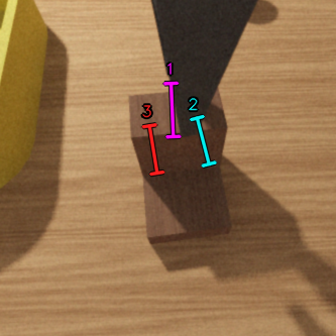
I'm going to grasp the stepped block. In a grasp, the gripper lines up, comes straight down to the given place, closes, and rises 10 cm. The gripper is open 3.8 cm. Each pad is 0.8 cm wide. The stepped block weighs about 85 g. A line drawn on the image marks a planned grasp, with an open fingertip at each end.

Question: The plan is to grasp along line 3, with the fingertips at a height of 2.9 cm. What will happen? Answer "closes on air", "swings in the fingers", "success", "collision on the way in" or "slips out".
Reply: success
